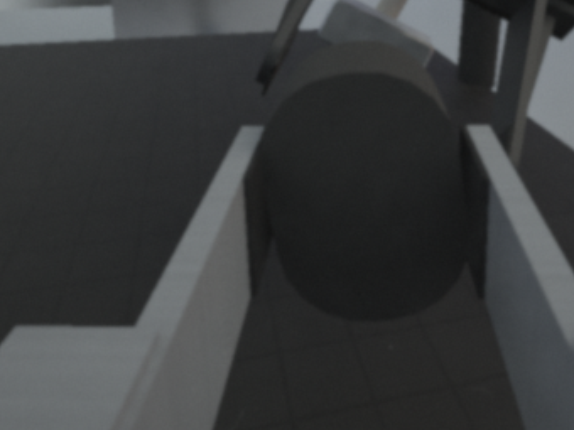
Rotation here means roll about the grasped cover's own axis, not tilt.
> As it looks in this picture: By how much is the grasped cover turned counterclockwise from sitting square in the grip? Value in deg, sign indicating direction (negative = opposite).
+8
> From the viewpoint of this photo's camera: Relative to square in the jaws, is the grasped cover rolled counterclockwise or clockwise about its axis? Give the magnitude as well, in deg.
Counterclockwise, 8°
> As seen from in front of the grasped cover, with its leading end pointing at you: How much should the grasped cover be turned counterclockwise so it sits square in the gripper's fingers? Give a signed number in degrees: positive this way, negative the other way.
+8
